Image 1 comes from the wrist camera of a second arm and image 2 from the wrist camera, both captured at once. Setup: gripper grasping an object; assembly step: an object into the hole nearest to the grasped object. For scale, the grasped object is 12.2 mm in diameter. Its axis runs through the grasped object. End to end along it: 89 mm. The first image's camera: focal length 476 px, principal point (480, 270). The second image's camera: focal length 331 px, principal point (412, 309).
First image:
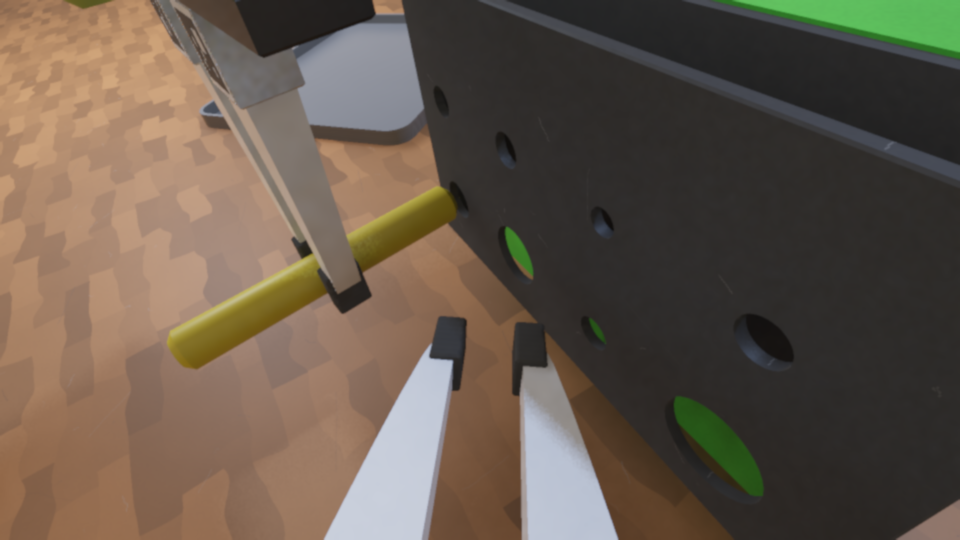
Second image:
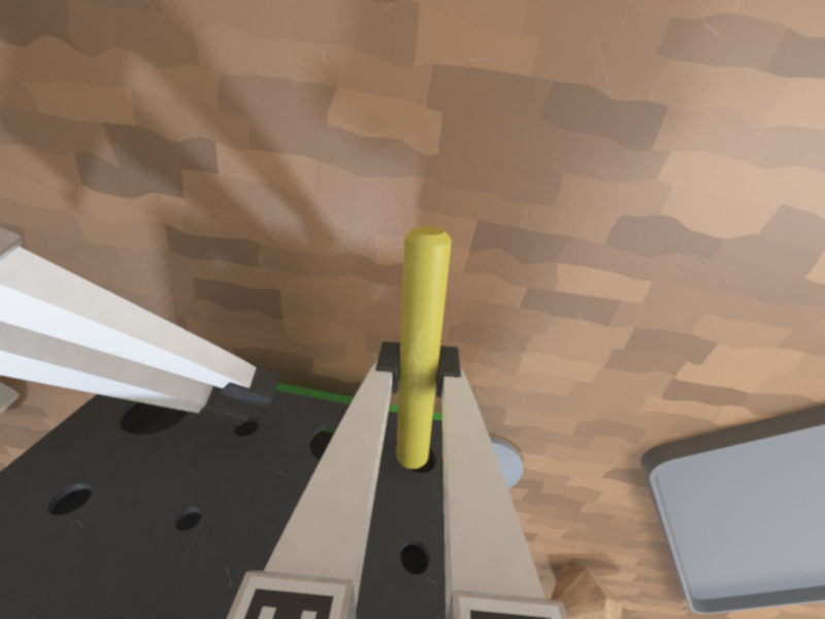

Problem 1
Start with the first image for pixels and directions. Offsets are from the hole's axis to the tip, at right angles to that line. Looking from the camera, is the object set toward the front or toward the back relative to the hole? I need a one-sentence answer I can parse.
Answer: It is set toward the front.
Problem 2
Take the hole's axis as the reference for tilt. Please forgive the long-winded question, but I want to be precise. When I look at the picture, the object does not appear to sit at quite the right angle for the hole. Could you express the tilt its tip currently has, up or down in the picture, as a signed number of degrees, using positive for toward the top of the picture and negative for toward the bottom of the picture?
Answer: +5.3°
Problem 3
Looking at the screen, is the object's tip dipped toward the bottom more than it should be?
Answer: No
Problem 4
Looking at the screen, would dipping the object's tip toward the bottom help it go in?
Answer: Yes
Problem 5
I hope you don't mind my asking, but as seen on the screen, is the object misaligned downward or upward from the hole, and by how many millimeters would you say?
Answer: Upward, 1.0 mm
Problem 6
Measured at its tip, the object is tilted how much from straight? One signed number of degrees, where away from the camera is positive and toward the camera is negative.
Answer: +6.1°
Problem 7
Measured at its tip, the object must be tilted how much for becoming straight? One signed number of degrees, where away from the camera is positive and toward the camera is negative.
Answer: -6.1°
